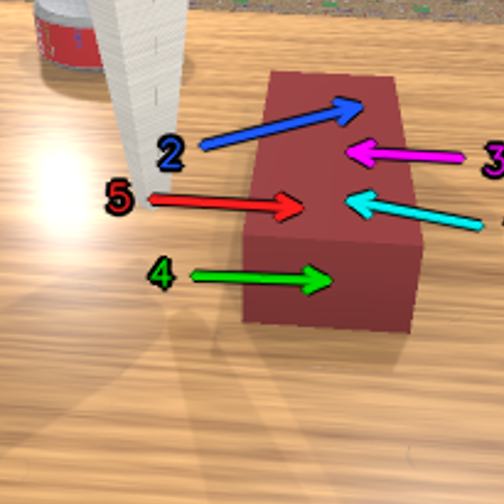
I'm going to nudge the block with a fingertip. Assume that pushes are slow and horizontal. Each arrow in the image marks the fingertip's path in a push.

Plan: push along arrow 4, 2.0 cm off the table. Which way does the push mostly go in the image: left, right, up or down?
right

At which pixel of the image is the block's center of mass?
(329, 181)

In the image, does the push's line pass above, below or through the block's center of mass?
Below it

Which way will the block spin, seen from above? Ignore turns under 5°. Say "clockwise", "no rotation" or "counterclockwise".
counterclockwise
